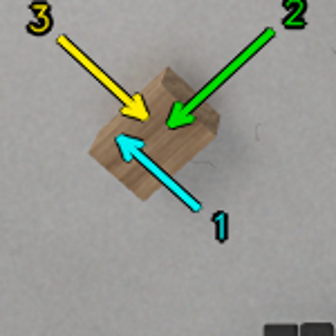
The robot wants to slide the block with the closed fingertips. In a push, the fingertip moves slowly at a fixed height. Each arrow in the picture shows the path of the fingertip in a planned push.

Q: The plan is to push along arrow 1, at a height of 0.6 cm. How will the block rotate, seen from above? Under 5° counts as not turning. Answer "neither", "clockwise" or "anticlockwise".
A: clockwise
